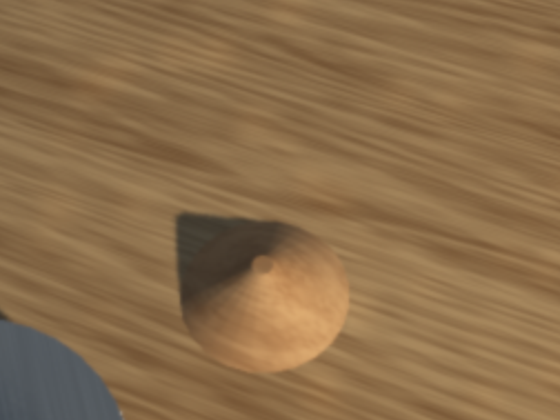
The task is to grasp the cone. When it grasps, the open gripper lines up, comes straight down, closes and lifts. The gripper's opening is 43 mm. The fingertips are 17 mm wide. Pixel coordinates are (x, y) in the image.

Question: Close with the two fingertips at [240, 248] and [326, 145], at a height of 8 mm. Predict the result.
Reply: A finger hits the cone on the way in.
